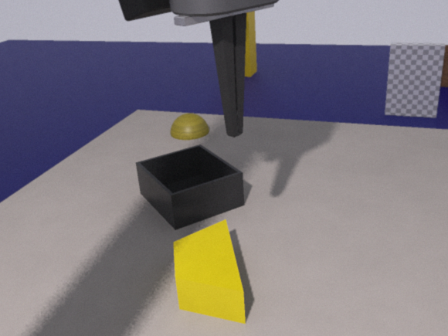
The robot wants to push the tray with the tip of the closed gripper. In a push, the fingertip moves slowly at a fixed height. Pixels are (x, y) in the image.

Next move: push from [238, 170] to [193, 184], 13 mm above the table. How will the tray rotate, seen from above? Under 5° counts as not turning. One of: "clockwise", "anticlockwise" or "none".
anticlockwise
